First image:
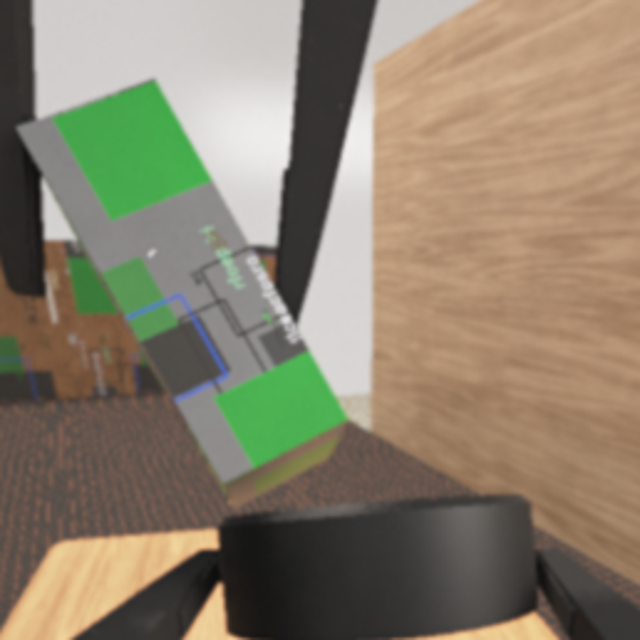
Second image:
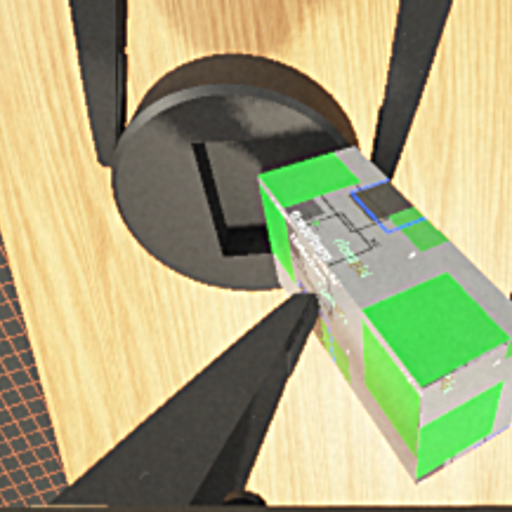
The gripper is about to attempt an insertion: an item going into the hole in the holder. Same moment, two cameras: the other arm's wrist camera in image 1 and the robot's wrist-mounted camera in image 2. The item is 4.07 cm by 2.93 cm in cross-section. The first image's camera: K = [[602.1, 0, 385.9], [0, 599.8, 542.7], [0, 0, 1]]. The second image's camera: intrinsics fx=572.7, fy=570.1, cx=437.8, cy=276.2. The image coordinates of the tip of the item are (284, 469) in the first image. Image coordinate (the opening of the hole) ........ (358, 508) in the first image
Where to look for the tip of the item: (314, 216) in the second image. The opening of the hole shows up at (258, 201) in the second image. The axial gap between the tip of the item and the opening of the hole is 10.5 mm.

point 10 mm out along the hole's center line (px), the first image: (355, 467)
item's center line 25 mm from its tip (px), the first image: (231, 377)
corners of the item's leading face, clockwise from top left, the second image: (257, 175), (354, 145), (360, 249), (278, 281)
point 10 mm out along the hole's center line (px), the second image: (256, 219)
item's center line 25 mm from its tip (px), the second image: (354, 265)
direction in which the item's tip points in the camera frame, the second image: [-0.56, -0.61, 0.56]
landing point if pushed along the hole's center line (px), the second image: (314, 198)
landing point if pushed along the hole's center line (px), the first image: (287, 513)
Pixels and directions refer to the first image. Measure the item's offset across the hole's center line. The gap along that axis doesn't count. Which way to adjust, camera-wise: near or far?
Far.
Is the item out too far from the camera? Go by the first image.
No
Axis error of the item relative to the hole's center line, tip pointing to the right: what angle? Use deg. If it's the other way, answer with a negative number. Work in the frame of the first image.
25.0
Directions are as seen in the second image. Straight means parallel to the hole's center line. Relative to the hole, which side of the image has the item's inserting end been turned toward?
Left
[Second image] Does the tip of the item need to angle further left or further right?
Further right
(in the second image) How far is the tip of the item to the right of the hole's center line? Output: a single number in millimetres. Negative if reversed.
16.9
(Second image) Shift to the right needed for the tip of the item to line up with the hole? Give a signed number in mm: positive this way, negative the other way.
-16.9
